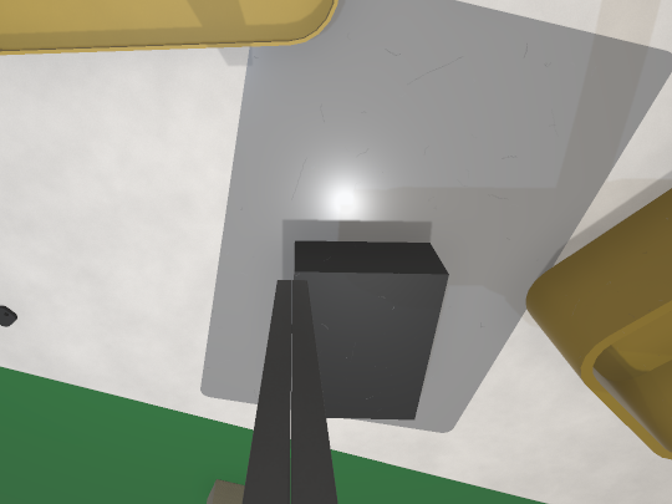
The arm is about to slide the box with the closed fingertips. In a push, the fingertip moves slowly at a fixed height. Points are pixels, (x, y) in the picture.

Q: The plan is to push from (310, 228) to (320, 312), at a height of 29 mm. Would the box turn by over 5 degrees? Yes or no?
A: Yes
